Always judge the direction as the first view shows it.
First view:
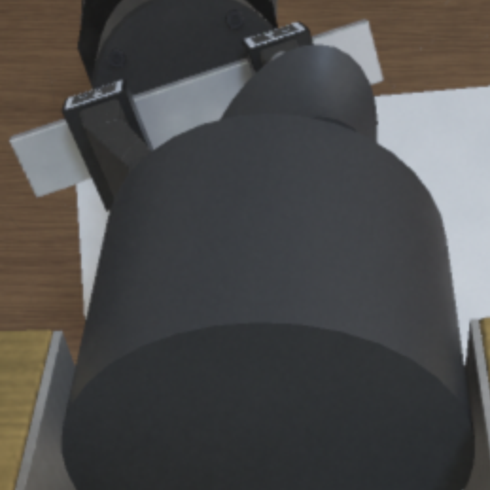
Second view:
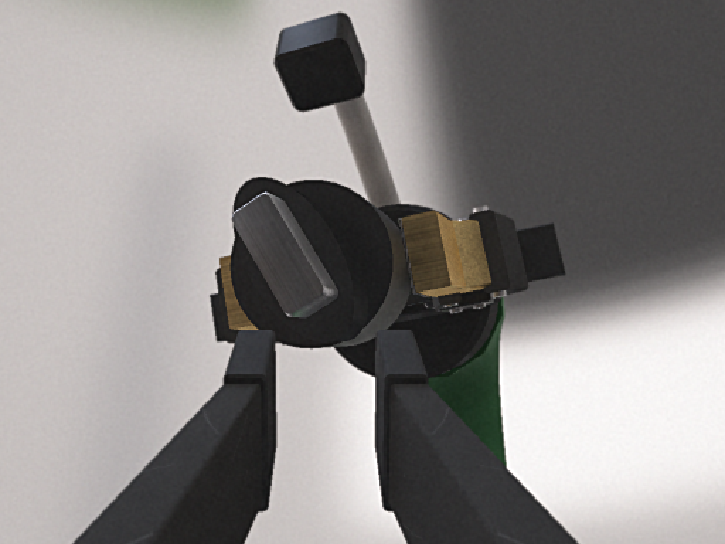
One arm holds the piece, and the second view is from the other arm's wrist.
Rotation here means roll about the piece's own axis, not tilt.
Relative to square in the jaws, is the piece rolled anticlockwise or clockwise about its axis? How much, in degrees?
21.2° clockwise
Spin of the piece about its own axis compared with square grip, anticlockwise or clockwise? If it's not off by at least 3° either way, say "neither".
clockwise
